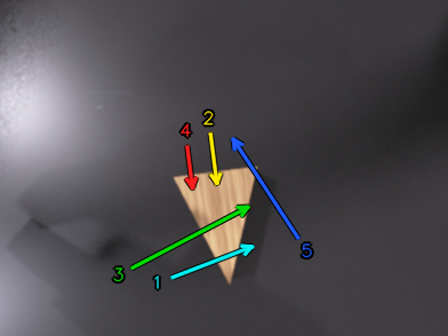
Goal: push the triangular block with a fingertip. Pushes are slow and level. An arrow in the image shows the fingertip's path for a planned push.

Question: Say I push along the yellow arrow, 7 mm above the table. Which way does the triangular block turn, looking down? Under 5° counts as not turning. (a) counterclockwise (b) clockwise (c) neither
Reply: c

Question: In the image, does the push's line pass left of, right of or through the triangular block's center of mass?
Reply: Through it

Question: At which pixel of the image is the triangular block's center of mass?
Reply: (220, 210)

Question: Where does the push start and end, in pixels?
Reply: From (210, 133) to (216, 183)
